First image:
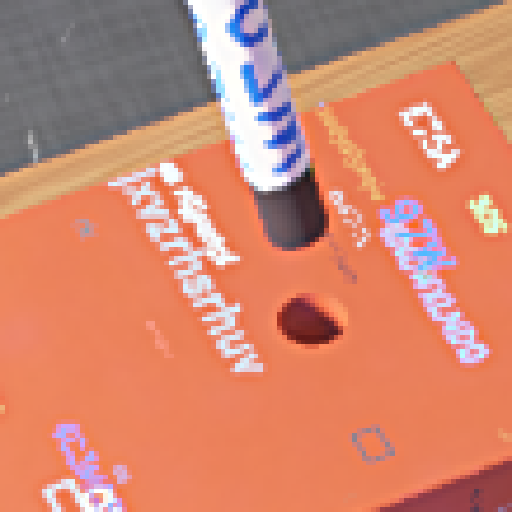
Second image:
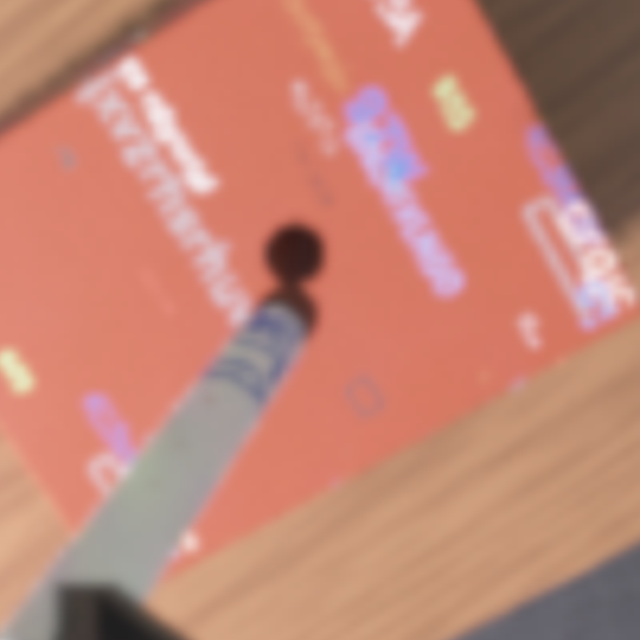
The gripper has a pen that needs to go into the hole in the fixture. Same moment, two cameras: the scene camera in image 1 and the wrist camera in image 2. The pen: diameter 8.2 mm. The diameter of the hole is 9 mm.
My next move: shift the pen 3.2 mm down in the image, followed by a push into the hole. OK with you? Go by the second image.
No. That move goes the wrong way. Tilt the pen's rear end 10° right, pivoting on its leading end. Move the pen 3.2 mm up in the image. Then guide it straight in.
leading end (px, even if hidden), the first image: [298, 231]
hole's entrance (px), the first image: [312, 319]
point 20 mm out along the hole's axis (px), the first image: [306, 211]
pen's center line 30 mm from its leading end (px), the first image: [245, 62]
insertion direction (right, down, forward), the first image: [-0.01, 0.71, 0.70]
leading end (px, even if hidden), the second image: [289, 313]
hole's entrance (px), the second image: [294, 254]
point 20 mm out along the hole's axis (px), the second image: [294, 289]
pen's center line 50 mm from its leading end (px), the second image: [203, 435]
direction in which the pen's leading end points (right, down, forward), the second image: [0.27, -0.38, 0.88]
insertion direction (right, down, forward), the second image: [0.10, -0.38, 0.92]
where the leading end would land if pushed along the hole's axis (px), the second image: [290, 277]
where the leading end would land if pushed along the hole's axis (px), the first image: [304, 337]
